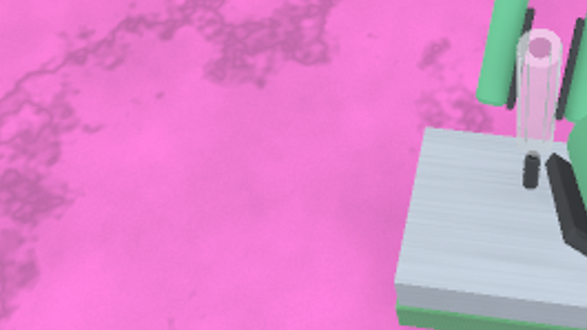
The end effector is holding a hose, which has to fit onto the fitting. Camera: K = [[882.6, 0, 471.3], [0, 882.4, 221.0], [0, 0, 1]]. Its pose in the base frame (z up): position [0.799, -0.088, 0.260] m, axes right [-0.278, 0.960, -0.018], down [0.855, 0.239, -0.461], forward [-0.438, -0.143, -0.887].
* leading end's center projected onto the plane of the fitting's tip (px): (533, 160)
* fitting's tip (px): (532, 156)
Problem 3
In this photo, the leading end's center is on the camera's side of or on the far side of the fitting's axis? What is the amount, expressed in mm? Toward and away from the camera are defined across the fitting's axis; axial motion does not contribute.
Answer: camera's side, 2 mm
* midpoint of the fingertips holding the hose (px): (534, 112)
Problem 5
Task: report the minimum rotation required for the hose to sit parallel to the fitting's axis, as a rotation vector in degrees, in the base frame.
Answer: [1, -8, 0]
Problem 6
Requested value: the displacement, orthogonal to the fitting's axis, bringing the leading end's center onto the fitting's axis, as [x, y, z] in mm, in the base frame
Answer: [-1.5, -0.5, 0.0]
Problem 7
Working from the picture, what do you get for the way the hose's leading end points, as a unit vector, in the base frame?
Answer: [-0.13, -0.01, -0.99]
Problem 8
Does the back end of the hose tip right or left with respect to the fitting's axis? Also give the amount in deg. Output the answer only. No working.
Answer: left, 1°
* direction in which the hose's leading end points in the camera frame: [0.04, 0.34, 0.94]
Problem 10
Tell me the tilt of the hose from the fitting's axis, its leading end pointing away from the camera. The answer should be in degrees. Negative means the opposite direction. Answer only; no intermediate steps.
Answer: 8
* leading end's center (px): (534, 139)
